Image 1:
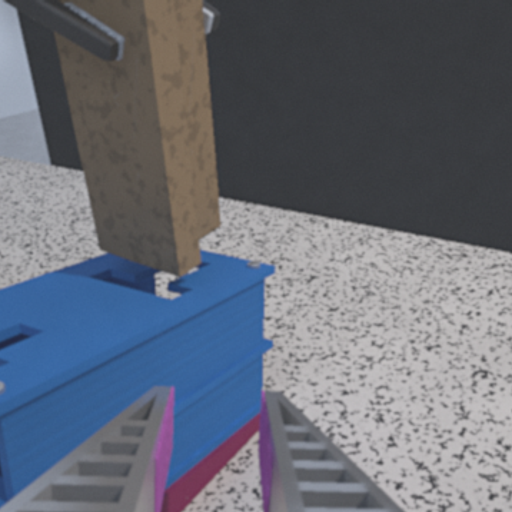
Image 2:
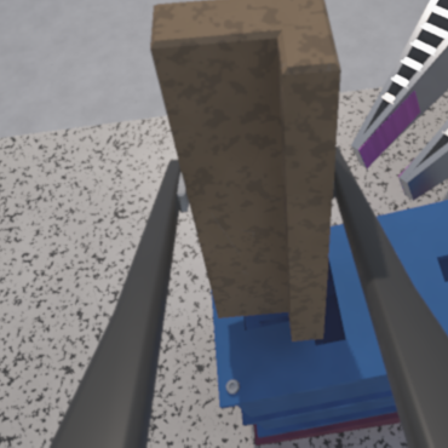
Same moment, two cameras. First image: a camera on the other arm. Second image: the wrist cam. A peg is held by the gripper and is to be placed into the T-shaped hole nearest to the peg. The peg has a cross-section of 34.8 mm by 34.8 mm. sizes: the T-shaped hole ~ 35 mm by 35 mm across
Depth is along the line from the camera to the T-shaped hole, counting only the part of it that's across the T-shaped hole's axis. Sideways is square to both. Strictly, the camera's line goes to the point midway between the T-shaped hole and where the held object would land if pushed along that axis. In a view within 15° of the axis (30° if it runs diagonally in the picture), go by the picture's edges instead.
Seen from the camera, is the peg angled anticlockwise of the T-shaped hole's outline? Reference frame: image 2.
No

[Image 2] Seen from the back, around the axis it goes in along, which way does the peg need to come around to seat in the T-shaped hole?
Counterclockwise

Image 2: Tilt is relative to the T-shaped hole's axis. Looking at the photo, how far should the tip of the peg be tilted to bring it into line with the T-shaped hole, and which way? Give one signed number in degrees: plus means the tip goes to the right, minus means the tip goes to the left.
11.6°

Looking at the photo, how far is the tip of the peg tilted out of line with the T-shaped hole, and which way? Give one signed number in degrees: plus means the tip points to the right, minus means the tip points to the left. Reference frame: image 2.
-11.6°

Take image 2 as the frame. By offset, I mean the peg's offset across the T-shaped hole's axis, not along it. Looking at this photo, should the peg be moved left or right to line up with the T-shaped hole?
It should be moved right.

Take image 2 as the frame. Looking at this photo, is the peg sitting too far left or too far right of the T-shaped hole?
It's sitting too far left.

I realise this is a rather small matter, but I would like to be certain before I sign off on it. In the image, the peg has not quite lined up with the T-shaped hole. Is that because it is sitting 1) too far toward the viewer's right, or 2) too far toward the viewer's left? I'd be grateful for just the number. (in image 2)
2
